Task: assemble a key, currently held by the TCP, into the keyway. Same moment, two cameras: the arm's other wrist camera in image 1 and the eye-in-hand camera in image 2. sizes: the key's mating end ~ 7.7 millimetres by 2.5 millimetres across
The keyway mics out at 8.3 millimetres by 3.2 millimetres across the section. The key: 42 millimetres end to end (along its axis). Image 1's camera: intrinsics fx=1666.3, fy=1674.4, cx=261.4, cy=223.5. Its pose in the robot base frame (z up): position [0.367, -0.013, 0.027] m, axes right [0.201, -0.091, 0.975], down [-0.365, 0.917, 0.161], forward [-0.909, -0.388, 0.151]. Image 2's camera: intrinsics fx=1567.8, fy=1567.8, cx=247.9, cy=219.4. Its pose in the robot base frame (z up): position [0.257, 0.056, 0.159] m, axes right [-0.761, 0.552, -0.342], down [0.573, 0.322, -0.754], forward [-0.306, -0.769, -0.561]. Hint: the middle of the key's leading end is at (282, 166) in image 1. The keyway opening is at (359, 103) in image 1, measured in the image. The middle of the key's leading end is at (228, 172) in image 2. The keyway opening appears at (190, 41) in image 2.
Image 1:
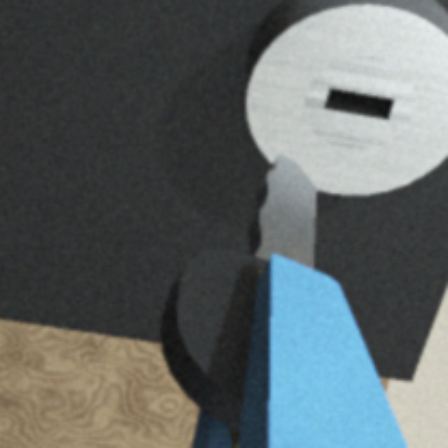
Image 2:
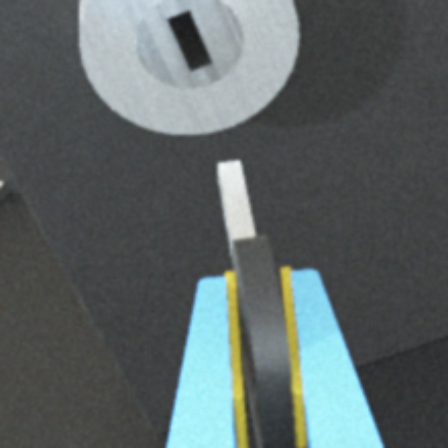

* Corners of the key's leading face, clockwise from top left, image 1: (279, 153), (296, 162), (285, 178), (268, 169)
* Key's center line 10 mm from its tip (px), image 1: (278, 219)
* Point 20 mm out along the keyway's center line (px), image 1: (371, 201)
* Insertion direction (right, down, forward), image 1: [-0.02, -0.61, 0.79]
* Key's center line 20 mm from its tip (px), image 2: (249, 279)
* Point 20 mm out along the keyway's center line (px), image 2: (200, 123)
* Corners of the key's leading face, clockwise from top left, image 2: (217, 166), (238, 163), (239, 179), (218, 181)
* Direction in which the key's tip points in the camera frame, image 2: [-0.13, -0.62, 0.78]
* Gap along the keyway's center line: 16.0 mm
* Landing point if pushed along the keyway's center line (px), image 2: (218, 105)
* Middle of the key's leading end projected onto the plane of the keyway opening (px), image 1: (278, 89)
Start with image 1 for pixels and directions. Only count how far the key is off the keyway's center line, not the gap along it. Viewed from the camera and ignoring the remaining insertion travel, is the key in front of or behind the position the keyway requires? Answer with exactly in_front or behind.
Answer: in_front
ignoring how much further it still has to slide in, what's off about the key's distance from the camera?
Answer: it's too close
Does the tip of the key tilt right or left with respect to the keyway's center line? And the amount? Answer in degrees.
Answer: 4.2° right
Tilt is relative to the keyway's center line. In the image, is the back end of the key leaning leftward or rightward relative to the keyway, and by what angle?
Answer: Leftward, 4.2°
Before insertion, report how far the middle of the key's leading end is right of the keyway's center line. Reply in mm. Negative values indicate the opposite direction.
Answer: -9.7
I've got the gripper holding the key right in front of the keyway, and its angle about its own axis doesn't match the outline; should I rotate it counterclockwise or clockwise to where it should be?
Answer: Rotate it 16.1° counterclockwise.
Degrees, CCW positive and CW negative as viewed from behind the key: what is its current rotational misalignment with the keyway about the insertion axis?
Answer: -16.1°
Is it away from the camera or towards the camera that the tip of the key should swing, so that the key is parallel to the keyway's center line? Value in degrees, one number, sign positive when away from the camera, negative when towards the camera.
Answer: -0.6
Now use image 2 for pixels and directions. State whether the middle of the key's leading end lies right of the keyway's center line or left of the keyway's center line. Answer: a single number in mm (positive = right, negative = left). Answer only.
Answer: 2.5
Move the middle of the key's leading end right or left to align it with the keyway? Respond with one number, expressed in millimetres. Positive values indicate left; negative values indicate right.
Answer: 2.5
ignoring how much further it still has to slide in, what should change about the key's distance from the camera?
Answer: make it closer
